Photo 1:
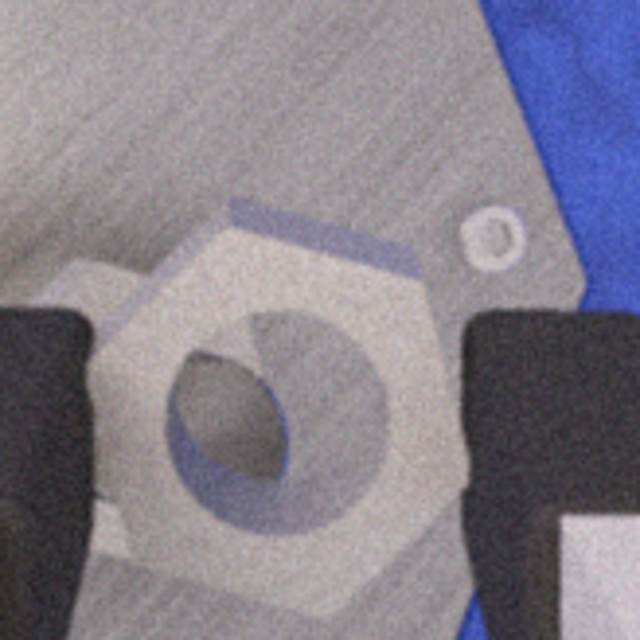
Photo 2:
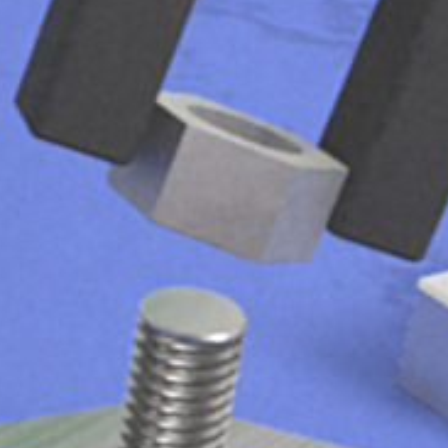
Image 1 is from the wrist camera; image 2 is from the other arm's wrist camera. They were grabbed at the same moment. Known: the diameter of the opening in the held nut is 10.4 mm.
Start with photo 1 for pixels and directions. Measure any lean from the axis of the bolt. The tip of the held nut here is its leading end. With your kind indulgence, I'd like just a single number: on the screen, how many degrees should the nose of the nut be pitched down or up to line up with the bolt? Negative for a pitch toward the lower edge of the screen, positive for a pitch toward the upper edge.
-9.2°
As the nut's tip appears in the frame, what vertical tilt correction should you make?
Tip tilted down
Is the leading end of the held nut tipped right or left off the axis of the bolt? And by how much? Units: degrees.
right, 14.5 degrees
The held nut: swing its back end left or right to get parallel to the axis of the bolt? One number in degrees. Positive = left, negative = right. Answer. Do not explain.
-14.5
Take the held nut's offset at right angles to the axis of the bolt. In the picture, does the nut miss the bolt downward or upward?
It misses upward in the picture.
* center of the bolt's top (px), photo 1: [203, 448]
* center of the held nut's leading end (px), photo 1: [278, 376]
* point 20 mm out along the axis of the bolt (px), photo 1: [303, 498]
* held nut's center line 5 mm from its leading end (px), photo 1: [277, 403]
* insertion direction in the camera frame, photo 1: [-0.24, 0.16, 0.96]
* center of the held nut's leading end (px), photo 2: [206, 223]
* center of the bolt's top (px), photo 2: [193, 310]
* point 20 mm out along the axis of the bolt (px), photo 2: [230, 101]
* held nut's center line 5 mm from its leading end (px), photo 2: [229, 168]
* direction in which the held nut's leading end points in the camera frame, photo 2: [-0.35, 0.90, 0.25]
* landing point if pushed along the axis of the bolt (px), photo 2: [187, 335]
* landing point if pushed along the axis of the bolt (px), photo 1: [226, 359]
